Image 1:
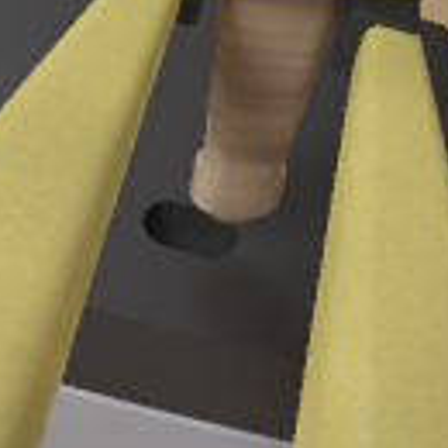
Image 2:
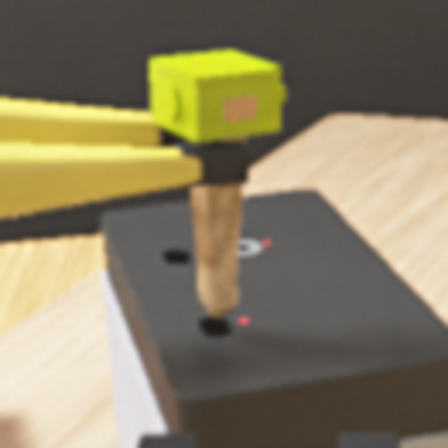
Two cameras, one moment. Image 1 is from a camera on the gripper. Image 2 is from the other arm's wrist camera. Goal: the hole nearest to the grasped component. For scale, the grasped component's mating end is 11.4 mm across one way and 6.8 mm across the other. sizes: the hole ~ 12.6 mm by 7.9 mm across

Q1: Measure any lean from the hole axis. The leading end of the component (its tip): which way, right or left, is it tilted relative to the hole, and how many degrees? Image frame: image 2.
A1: Left, 2°
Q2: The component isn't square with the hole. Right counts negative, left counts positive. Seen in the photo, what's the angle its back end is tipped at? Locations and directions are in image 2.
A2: -2°
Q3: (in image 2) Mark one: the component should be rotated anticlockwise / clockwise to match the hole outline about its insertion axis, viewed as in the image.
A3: clockwise
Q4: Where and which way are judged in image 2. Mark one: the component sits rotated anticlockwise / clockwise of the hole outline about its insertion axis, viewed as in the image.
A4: anticlockwise
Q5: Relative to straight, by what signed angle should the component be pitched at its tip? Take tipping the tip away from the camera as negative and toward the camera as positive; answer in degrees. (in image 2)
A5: -2°
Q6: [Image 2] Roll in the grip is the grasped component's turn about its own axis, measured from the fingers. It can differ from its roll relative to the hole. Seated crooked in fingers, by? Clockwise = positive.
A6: -14°
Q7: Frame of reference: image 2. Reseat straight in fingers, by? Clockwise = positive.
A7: +14°
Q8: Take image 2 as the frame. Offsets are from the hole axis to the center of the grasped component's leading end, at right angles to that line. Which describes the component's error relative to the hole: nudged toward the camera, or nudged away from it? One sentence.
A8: It's nudged toward the camera.
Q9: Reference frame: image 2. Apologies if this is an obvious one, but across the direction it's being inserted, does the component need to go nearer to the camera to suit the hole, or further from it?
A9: further
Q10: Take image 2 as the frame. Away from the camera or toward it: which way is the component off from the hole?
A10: toward
